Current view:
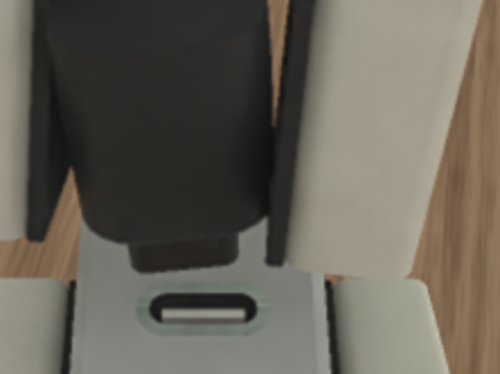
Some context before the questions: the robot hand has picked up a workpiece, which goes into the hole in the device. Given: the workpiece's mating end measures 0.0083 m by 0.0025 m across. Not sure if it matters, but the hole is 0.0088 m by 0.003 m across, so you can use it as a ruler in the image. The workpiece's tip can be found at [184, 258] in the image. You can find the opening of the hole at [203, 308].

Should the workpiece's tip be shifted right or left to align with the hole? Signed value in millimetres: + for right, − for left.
1.4
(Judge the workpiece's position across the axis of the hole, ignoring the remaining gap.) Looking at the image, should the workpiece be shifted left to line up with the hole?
No
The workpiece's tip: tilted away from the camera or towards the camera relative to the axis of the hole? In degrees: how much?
Towards, 1 deg
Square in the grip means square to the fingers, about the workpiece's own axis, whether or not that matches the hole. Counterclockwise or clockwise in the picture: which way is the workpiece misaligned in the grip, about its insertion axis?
counterclockwise
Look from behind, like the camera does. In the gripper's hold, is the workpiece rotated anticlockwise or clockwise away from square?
It's rotated anticlockwise by 10 degrees.
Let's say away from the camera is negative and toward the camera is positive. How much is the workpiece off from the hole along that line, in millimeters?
+0.8 mm
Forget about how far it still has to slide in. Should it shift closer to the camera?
No
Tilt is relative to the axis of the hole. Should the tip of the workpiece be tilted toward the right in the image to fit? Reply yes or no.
no
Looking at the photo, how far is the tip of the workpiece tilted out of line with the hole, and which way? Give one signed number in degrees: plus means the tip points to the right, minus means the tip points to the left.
3°
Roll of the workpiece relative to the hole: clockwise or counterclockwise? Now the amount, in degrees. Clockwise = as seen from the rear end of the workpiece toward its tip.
Counterclockwise, 5 deg
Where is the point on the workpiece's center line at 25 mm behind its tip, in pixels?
[158, 23]
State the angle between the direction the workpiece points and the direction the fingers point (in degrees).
26 deg
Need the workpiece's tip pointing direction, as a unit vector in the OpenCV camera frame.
[0.06, 0.65, 0.75]
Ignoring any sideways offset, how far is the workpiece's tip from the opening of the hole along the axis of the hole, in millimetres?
8.2 mm
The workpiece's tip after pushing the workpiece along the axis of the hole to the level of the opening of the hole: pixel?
[185, 317]
